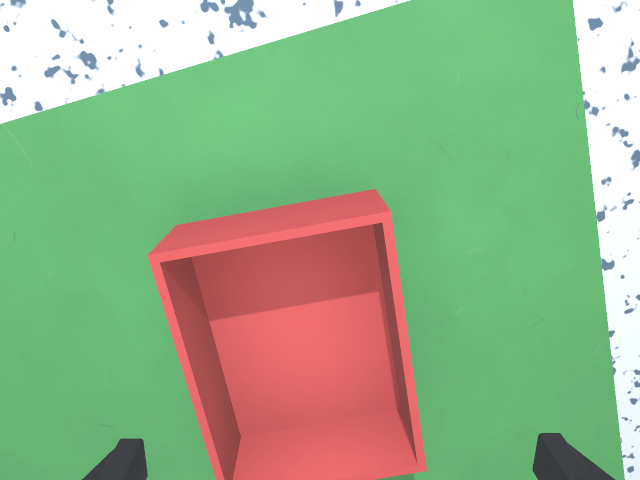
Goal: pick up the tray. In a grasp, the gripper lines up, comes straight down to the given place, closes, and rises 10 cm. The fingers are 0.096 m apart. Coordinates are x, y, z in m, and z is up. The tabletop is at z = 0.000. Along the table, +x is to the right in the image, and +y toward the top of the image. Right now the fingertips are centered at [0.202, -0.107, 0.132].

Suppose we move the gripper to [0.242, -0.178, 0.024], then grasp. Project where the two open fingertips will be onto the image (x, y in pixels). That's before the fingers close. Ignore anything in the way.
[307, 414] and [495, 412]

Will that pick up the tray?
Yes
